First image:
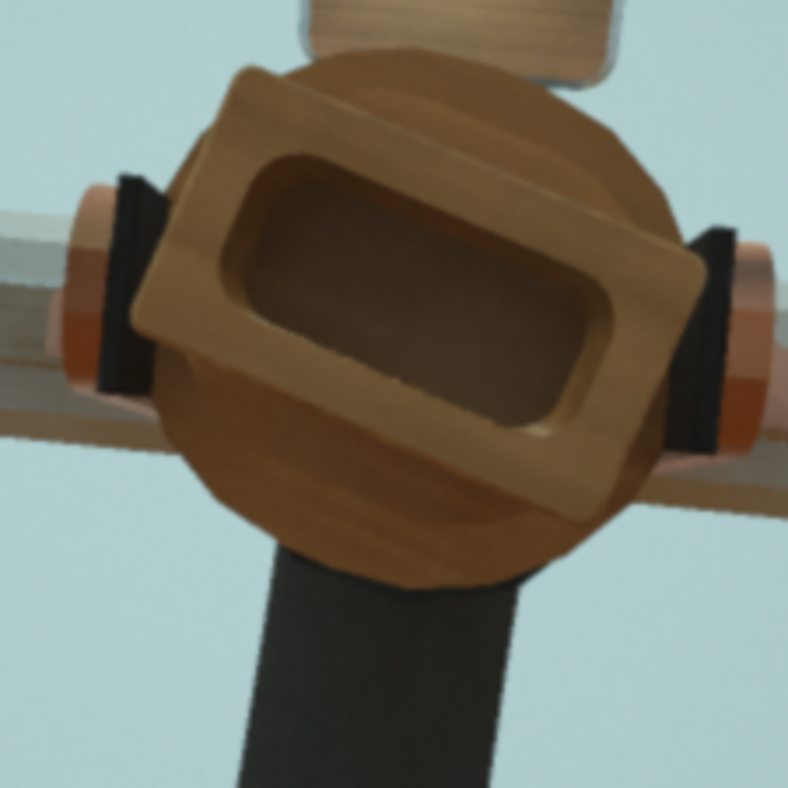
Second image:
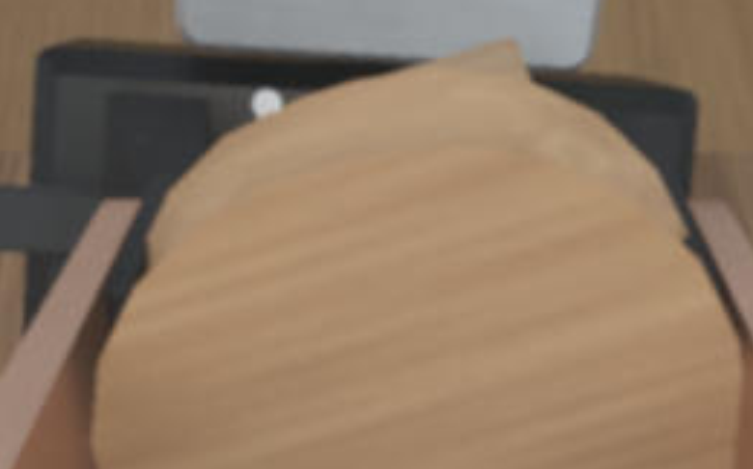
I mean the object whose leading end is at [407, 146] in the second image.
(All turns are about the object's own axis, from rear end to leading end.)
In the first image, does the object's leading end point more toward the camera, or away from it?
Toward

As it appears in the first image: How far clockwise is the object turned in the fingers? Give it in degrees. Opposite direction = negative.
+18

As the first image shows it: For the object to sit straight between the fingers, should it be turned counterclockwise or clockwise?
Counterclockwise

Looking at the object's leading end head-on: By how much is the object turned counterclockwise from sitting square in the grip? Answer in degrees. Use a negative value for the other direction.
-18
